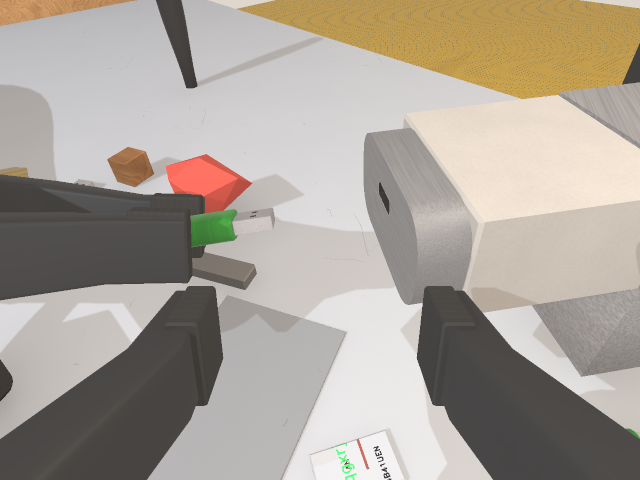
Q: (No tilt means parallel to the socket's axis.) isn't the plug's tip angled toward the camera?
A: yes
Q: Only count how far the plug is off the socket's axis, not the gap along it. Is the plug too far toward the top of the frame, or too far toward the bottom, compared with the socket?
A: Too far toward the bottom
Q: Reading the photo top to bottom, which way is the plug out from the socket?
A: Toward the bottom
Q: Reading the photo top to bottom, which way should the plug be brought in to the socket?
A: Toward the top
